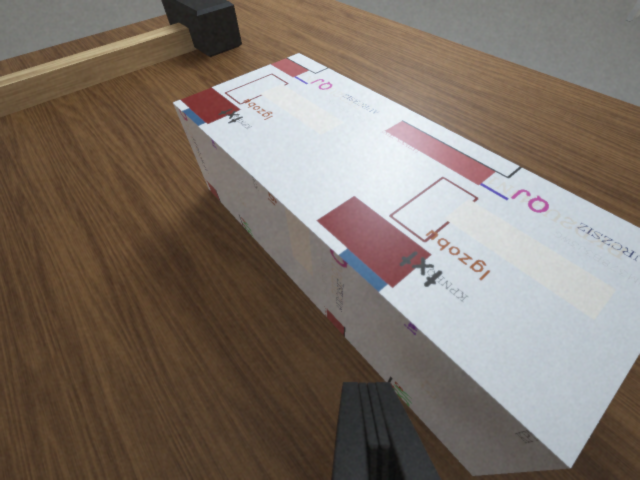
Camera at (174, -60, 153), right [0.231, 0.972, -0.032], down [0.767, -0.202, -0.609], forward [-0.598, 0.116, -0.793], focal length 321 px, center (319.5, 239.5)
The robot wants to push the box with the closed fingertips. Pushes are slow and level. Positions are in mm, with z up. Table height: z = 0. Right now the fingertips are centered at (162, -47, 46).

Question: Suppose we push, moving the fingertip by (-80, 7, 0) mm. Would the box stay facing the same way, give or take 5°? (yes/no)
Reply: yes

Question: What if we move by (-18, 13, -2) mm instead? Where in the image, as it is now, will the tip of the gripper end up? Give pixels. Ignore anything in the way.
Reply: (385, 351)

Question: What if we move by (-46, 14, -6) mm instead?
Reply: (363, 285)
